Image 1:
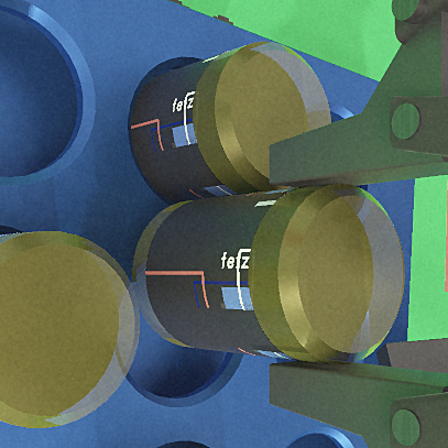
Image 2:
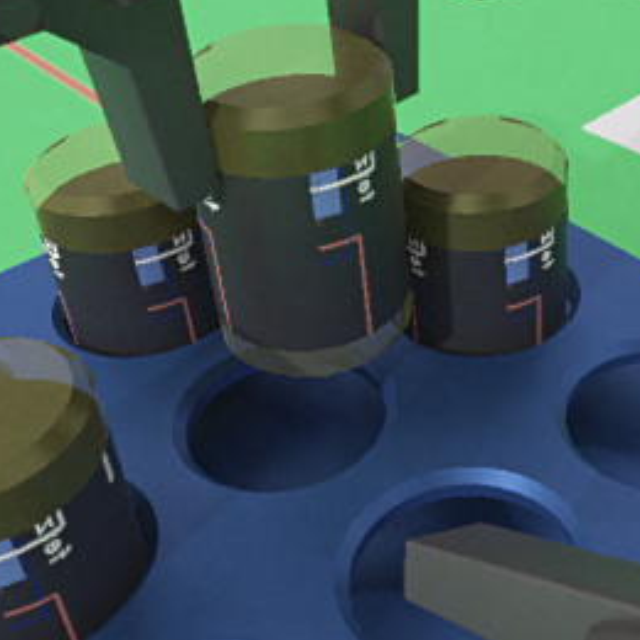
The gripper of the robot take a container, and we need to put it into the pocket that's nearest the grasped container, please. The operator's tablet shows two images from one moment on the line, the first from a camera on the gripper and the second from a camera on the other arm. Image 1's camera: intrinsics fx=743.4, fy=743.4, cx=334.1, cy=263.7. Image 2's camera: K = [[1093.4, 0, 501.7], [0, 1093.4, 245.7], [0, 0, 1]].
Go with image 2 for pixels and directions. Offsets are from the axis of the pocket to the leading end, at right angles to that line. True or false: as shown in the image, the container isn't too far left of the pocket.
True
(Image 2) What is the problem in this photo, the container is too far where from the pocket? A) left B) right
B
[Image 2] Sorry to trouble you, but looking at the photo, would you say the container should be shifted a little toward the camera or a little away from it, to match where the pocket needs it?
toward
